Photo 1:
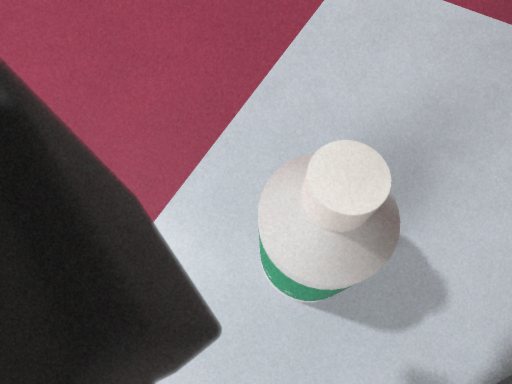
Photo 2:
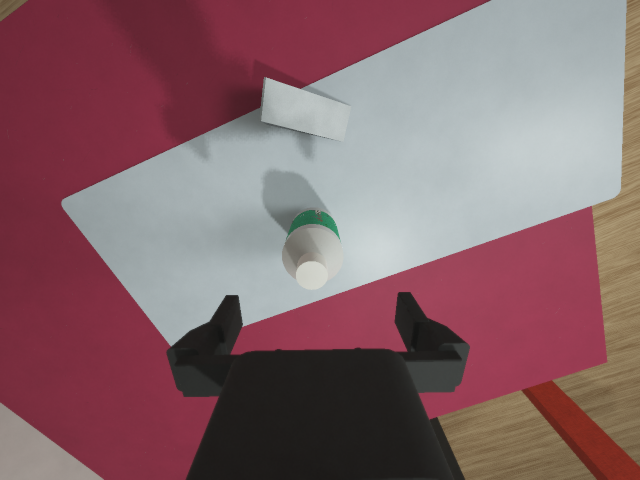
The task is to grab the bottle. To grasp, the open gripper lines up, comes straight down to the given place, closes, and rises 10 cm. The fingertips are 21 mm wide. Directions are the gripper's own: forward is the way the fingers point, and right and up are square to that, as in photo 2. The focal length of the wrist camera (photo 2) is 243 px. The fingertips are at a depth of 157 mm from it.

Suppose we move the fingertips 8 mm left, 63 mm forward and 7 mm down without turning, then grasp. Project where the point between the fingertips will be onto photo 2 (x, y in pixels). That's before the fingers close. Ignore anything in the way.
(309, 273)

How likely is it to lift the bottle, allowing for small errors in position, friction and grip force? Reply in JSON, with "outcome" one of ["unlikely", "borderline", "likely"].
{"outcome": "likely"}

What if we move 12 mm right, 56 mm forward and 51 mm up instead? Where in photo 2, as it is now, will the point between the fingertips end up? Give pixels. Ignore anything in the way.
(332, 211)

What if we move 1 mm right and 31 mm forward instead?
(320, 284)

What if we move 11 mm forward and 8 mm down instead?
(318, 309)

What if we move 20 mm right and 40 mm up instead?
(351, 251)
